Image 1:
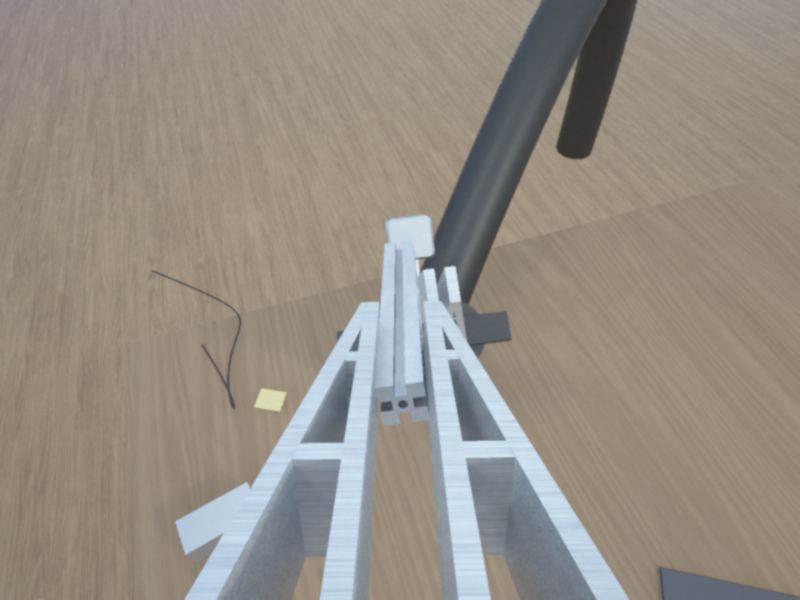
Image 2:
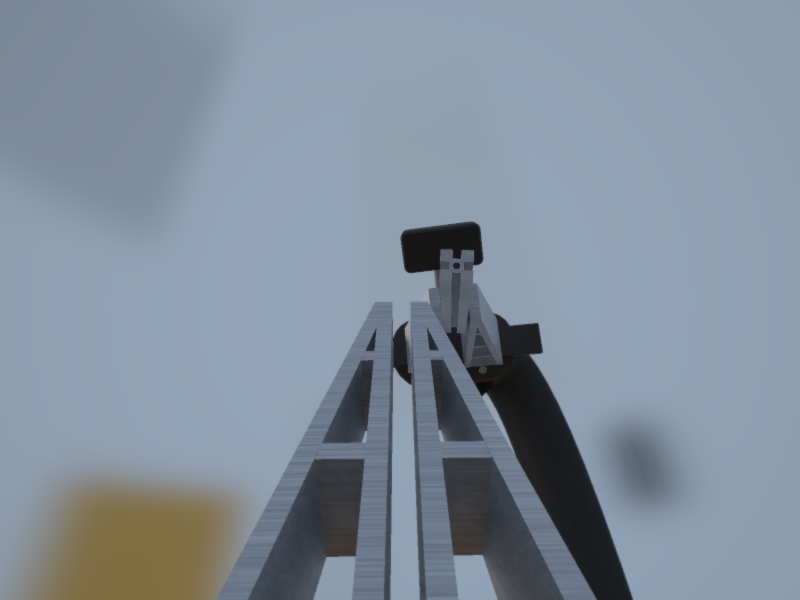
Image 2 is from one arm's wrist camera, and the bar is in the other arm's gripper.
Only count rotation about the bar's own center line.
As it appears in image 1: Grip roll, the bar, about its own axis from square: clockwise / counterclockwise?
Counterclockwise
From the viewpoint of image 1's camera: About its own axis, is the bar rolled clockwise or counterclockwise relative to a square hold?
Counterclockwise
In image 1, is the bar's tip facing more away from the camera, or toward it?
Away
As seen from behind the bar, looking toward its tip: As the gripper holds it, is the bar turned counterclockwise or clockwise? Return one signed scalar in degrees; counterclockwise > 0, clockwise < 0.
9
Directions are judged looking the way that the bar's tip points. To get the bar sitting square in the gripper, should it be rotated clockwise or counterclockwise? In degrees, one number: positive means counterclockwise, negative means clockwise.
-9
